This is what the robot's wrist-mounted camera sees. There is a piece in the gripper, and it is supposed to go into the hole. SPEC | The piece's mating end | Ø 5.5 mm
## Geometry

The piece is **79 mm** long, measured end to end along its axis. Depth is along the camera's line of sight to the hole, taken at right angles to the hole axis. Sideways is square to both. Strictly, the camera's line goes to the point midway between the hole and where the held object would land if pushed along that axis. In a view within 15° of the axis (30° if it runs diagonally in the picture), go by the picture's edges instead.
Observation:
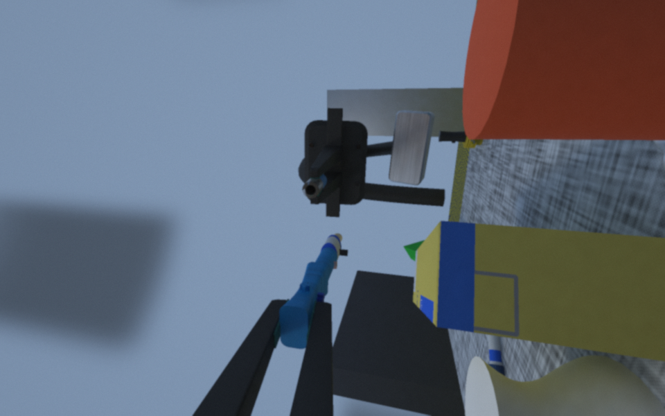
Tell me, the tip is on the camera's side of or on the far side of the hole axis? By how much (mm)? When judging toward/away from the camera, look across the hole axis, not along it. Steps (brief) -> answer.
Tip at (337, 237), hole at (310, 190)
Gap along the axis ≈ 0.3 mm
Pushed straight in, it lands at (337, 237)
Its miss has a component of 29.3 px away from the camera
Scale that way ≈ 1.65 px/mm
Offset = 29.3 / 1.65 = 17.8 mm
Answer: 17.8 mm to the far side

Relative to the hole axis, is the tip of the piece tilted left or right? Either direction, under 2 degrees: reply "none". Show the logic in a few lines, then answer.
Tip at (337, 237)
50 mm back along its center line: (316, 281)
If it were straight, that would be at (324, 282)
The difference has a component of 8.0 px left
At about 2.4 px/mm, that's 8.0 / 2.4 = 3.3 mm
Its back end leans asin(3.3 / 50) = 4° that way, so its tip points right
Answer: Right

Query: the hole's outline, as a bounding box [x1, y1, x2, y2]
[305, 184, 315, 195]

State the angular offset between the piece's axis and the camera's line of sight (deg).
24
